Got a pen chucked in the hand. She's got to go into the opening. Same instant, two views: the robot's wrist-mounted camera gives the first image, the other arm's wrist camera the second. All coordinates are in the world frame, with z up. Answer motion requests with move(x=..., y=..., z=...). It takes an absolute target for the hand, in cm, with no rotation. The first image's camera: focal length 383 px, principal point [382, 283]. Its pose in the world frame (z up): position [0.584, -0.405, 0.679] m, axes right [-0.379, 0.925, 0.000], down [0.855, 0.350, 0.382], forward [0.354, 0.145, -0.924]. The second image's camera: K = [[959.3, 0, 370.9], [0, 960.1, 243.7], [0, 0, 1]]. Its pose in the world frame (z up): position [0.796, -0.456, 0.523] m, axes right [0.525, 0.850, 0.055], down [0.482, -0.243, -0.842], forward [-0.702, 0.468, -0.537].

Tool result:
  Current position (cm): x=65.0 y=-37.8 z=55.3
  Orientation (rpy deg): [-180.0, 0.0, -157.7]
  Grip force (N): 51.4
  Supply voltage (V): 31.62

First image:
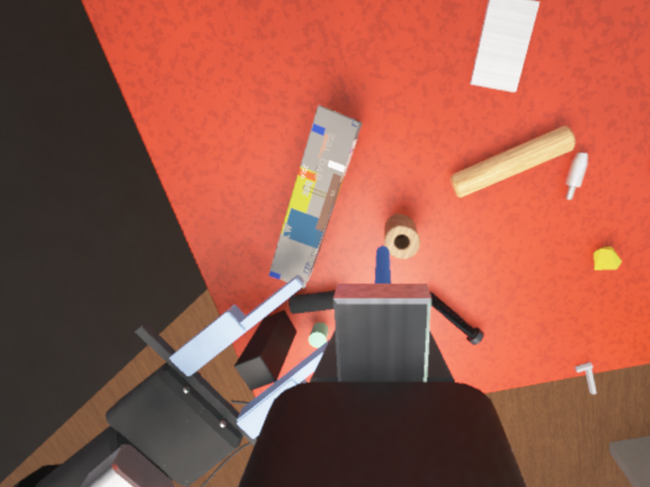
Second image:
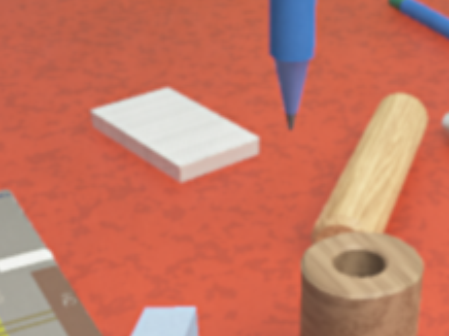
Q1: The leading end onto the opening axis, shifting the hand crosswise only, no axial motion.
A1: move(x=65.2, y=-36.2, z=55.3)

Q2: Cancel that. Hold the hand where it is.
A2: move(x=65.0, y=-37.8, z=55.3)
